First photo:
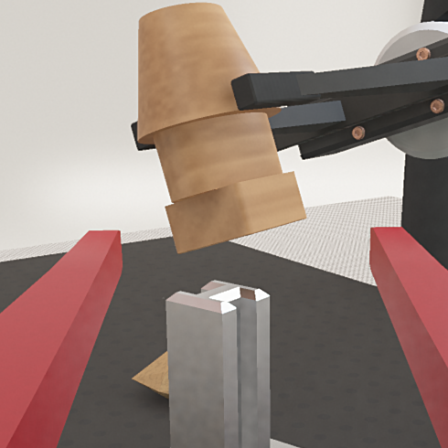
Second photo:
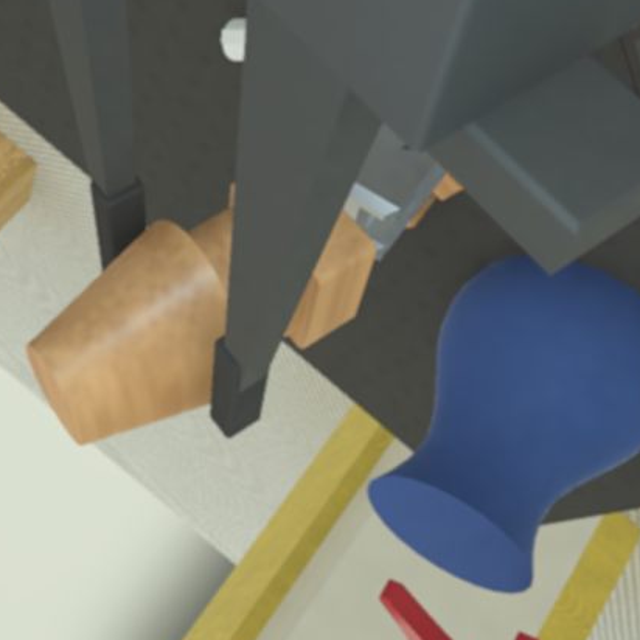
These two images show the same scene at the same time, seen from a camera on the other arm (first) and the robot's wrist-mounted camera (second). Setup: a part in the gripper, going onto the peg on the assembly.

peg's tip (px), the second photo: x=345, y=218
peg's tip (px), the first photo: x=217, y=290
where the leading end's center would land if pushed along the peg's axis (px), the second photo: x=357, y=193
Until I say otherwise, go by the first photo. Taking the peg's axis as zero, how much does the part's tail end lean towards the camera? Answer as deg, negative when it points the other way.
-12
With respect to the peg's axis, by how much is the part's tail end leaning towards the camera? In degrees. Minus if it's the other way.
-12
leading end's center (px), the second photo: x=322, y=237
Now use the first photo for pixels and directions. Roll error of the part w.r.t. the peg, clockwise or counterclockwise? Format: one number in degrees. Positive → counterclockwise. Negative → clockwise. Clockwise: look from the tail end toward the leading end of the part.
1
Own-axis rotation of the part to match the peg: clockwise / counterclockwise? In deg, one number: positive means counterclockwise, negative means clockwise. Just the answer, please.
-1
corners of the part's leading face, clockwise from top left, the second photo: x=288, y=148, x=379, y=246, x=354, y=319, x=275, y=229
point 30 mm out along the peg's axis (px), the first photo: x=215, y=180
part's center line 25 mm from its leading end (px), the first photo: x=218, y=148
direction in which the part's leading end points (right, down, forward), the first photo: [0.27, 0.96, 0.02]
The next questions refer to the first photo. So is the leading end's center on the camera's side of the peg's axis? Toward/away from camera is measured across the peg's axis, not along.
no
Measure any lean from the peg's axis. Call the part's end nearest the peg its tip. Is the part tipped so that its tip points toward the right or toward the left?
Its tip points toward the right.
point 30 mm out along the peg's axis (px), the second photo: x=267, y=314
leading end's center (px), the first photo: x=243, y=236
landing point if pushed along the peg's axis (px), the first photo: x=243, y=283
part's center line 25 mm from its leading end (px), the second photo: x=221, y=297
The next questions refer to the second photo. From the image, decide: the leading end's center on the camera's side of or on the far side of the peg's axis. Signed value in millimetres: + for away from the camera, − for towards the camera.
-9.8
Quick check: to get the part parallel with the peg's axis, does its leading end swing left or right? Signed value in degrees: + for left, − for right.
18
